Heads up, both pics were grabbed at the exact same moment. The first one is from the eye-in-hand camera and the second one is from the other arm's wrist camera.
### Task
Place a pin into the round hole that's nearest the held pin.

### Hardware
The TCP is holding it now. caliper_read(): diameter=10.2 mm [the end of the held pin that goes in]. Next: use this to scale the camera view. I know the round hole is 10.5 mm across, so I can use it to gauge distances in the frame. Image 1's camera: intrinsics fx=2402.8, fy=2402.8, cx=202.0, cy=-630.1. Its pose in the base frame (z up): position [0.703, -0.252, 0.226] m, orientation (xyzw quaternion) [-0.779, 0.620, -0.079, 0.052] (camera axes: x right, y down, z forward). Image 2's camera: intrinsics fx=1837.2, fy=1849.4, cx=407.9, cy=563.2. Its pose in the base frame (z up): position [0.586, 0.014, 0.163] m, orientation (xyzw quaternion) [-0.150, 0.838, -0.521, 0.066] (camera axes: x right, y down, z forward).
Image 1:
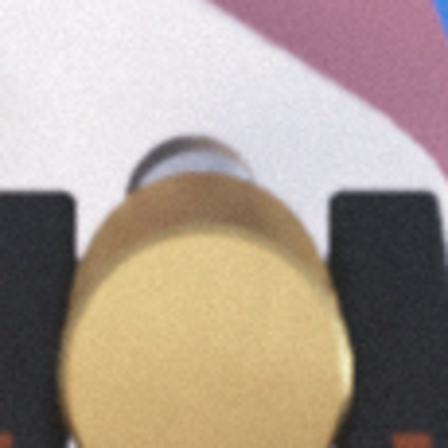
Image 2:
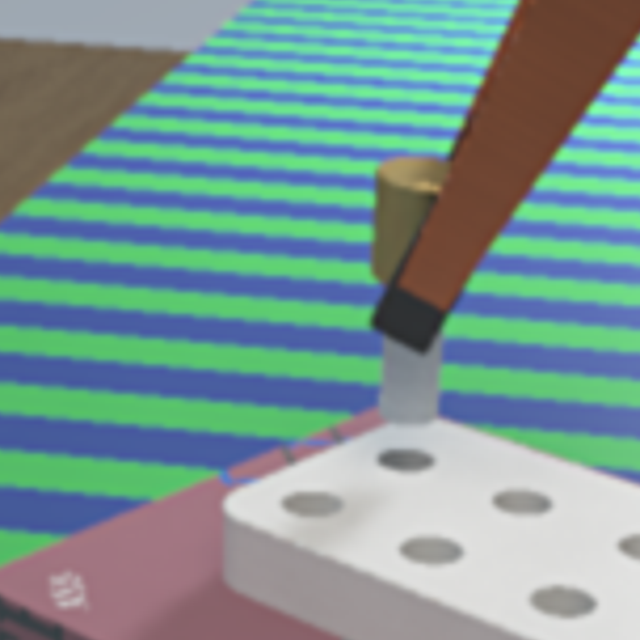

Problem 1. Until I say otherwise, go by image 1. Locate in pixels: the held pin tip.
[198, 224]
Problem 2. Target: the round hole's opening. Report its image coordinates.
[191, 205]
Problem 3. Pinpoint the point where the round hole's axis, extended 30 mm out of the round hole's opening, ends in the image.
[217, 281]
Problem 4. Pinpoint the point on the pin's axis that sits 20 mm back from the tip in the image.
[200, 285]
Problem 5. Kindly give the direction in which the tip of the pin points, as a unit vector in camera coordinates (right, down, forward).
[-0.01, 0.16, 0.99]
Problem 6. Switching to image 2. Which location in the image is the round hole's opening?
[405, 460]
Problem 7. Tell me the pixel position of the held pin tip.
[408, 414]
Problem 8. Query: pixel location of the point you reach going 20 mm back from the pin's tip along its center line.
[415, 305]
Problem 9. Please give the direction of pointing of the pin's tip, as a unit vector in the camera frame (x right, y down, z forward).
[-0.06, 0.87, 0.49]
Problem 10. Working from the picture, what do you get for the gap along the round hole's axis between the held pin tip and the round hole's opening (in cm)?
0.86
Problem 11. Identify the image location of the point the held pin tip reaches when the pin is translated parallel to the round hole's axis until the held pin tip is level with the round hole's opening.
[405, 460]
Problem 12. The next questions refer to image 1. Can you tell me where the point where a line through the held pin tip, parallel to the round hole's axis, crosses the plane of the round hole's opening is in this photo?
[191, 205]
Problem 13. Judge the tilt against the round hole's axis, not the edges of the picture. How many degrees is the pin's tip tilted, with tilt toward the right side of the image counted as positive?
3°
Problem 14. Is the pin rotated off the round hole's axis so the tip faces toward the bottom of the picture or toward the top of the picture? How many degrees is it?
1° up
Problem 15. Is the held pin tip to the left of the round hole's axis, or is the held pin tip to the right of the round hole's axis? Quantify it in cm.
0.00 cm
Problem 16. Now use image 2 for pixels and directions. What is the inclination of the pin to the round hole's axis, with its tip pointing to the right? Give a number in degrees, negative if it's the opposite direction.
-1
